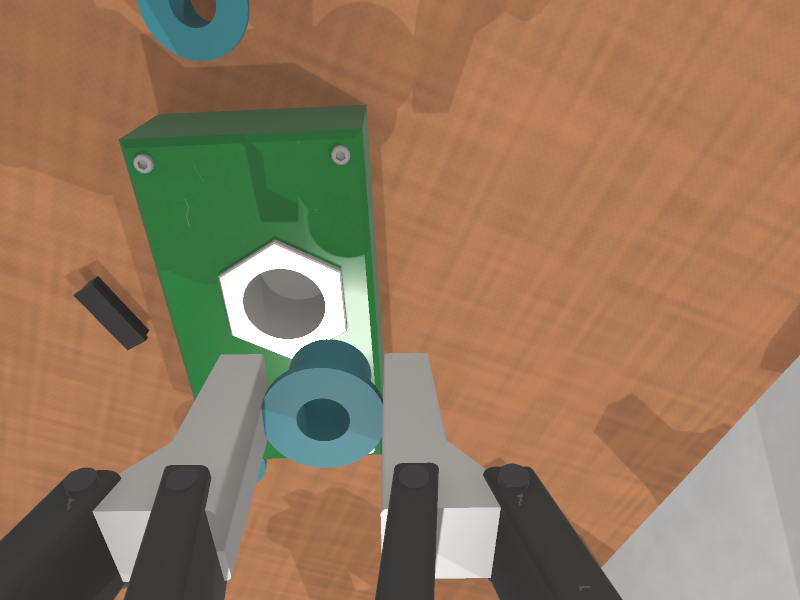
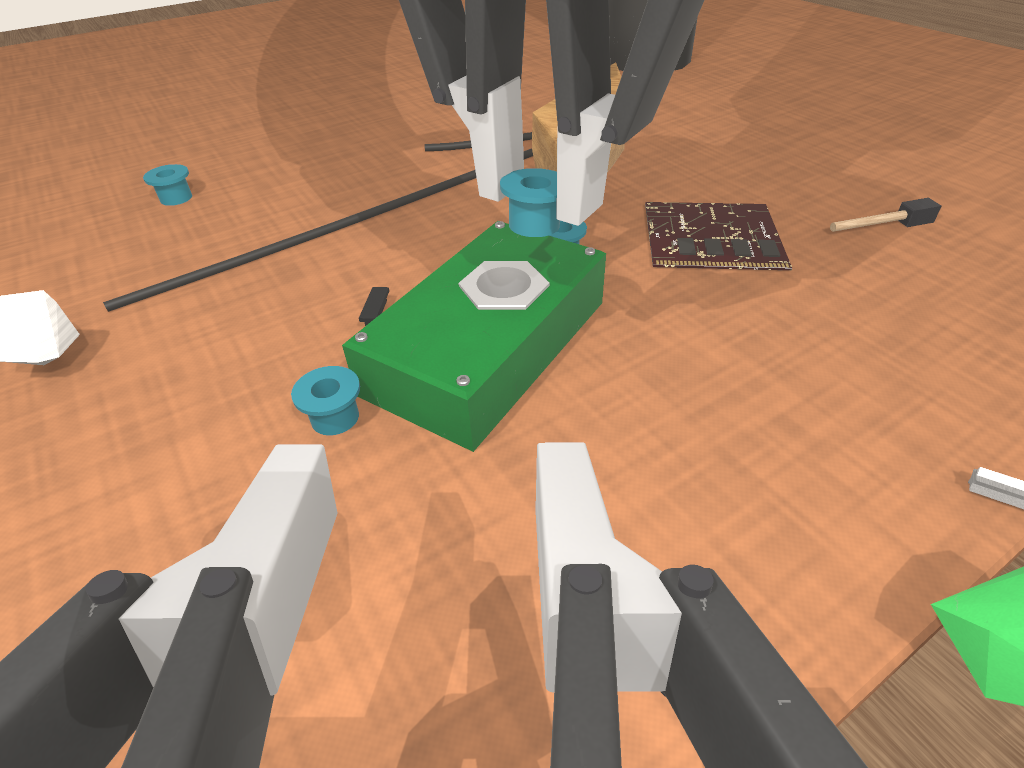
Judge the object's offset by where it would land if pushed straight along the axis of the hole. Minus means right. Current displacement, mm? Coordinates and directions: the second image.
-13 mm
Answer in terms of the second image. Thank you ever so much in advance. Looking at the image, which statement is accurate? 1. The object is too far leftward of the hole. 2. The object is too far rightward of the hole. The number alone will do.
2
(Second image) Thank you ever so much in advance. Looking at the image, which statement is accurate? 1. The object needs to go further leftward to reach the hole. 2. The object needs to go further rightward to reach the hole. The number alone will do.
1
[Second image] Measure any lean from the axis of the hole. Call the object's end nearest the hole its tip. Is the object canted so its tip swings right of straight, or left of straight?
Left
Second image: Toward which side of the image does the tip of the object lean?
Left
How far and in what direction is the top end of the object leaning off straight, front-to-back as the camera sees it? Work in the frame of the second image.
3° away from the camera
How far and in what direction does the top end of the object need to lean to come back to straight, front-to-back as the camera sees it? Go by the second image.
3° toward the camera
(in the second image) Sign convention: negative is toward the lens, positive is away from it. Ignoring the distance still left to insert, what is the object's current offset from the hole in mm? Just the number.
-9
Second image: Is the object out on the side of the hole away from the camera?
No
